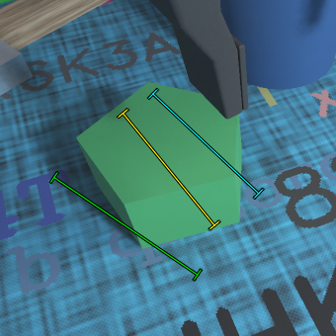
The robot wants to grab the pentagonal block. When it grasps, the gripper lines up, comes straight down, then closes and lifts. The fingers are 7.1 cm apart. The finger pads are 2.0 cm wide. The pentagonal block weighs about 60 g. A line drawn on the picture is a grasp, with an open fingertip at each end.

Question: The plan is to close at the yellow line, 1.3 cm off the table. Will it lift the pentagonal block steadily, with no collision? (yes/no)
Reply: yes
